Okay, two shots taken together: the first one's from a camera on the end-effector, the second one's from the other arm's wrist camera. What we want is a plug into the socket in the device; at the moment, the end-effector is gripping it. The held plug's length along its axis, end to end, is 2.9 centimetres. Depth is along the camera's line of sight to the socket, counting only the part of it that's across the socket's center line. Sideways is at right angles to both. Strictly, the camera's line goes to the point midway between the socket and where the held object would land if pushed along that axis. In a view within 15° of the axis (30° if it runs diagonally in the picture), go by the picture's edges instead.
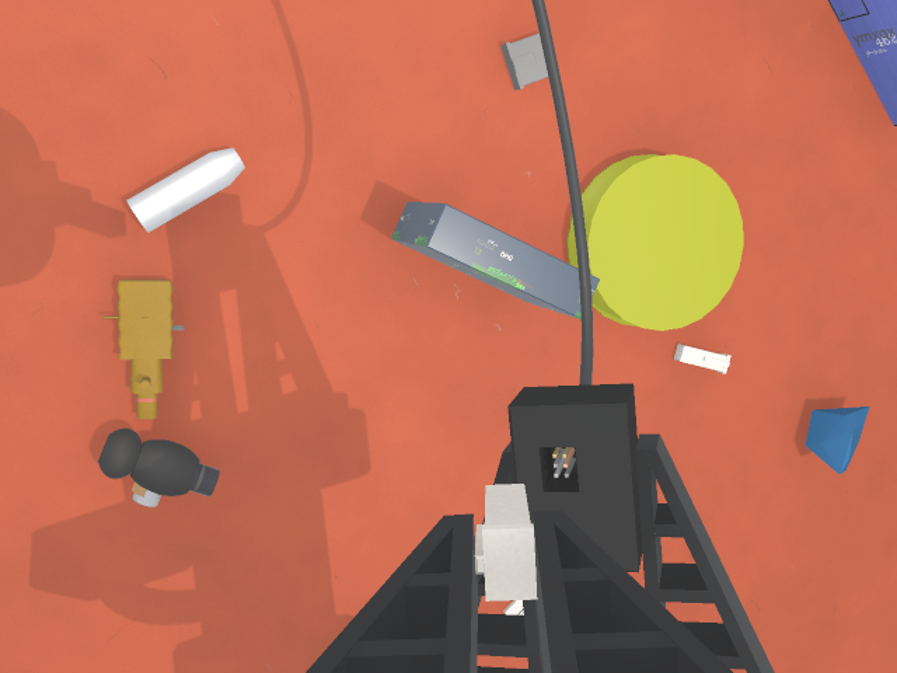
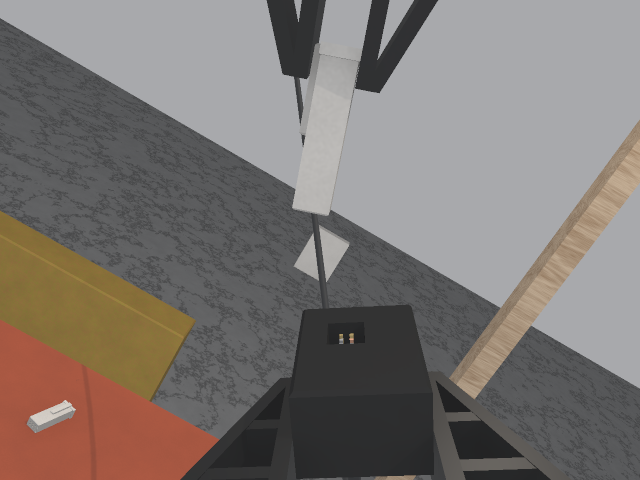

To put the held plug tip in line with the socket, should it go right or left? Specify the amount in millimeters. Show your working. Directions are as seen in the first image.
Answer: Tip at (506, 508), socket at (559, 469)
Gap along the axis ≈ 24.1 mm
Pushed straight in, it lands at (533, 462)
Its miss has a component of 26.0 px left
Scale that way ≈ 5.24 px/mm
Offset = 26.0 / 5.24 = 5.0 mm
So: Right, 5.0 mm
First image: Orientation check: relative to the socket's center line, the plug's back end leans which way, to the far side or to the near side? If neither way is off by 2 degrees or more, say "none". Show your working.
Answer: Tip at (506, 508)
20 mm back along its center line: (508, 545)
If it were straight, that would be at (475, 559)
The difference has a component of 26.8 px to the near side
At about 6.12 px/mm, that's 26.8 / 6.12 = 4.4 mm
Its back end leans asin(4.4 / 20) = 13° that way, so its tip points to the far side
So: Near side
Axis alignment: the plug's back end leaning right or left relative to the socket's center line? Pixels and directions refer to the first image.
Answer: Right
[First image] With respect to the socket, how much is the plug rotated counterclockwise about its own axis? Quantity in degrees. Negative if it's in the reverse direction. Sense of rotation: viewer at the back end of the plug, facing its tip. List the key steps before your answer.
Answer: Across its tip, its midline runs from (486, 509) to (525, 507)
Matched to the socket, that would run from (486, 510) to (525, 507)
So it's rolled about 2° clockwise
So: -2
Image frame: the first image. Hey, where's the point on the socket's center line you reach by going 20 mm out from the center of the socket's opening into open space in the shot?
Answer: (539, 508)
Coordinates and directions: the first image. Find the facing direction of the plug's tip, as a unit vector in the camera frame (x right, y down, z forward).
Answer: [0.05, -0.07, 1.00]
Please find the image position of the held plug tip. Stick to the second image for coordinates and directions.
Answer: (311, 209)
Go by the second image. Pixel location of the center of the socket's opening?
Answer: (345, 332)
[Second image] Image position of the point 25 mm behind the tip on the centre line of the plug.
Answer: (338, 69)
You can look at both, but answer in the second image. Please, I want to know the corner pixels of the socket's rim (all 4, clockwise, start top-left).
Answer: (328, 323), (363, 321), (365, 342), (326, 344)
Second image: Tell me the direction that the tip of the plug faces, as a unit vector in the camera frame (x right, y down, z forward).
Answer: [-0.19, 0.96, 0.20]
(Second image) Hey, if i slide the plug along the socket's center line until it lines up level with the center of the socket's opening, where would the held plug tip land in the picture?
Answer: (320, 330)
